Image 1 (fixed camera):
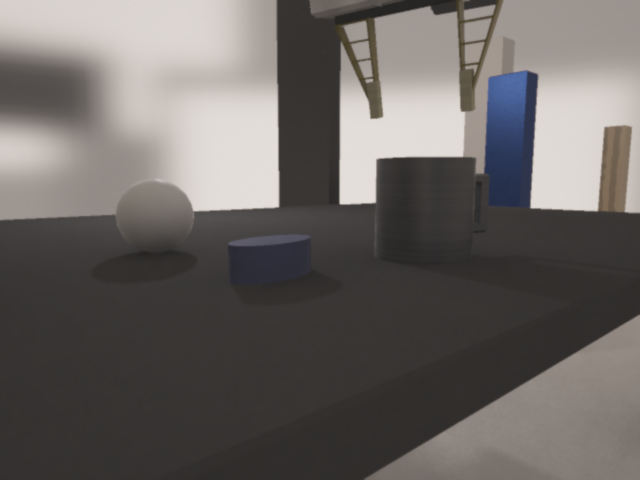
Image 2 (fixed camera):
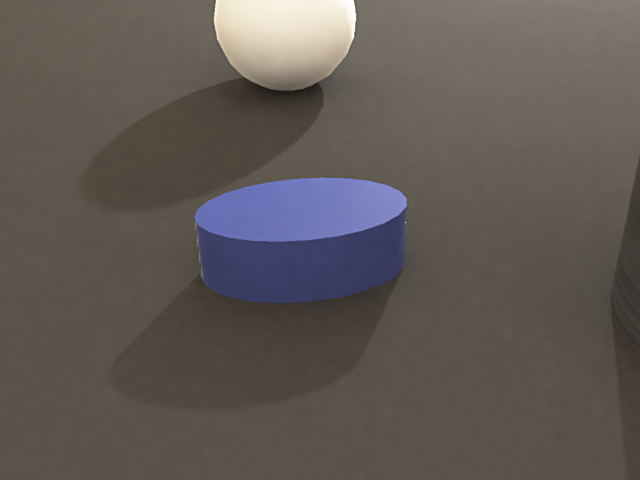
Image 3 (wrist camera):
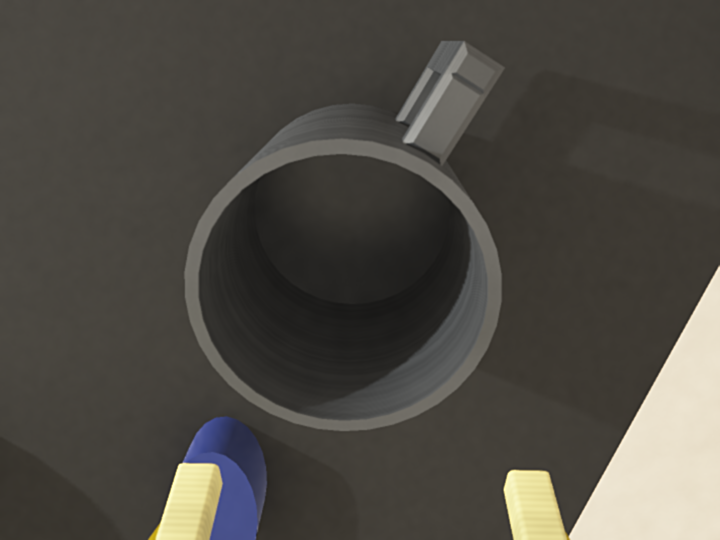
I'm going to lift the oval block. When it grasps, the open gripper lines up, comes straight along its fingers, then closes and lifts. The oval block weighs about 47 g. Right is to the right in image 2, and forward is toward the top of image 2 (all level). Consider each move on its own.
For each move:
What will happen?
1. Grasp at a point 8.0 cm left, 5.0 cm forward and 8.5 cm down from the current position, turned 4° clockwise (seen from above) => The fingers miss it, and close on air.
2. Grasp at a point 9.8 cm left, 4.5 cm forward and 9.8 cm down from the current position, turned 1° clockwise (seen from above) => It's held firmly, and lifts cleanly.
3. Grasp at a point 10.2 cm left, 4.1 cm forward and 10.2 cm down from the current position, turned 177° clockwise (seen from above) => It's held firmly, and lifts cleanly.
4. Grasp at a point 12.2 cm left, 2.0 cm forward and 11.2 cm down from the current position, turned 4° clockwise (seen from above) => A finger hits the oval block on the way in.
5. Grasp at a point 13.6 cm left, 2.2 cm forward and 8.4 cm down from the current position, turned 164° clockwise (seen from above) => The fingers miss it, and close on air.
